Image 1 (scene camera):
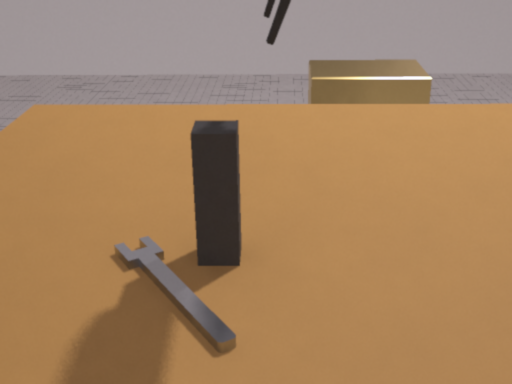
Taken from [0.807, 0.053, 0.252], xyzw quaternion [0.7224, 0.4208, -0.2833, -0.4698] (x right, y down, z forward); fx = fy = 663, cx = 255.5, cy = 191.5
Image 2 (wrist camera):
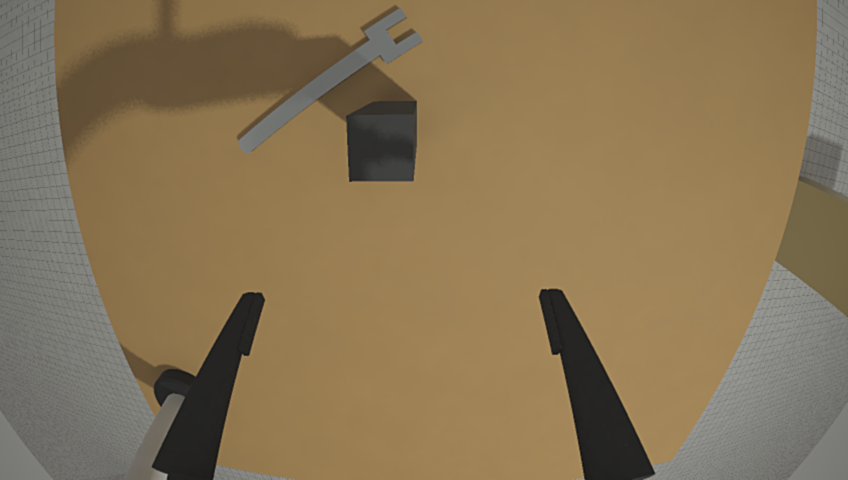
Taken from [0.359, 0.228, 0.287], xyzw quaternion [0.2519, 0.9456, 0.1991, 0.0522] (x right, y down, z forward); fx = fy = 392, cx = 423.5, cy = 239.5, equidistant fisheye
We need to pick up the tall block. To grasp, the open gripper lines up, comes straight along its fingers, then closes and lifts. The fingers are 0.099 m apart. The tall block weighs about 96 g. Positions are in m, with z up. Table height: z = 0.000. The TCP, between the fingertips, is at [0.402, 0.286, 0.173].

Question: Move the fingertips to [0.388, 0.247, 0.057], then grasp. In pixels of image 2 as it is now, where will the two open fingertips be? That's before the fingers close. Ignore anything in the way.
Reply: [314, 133] and [480, 127]

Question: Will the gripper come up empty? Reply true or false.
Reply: false
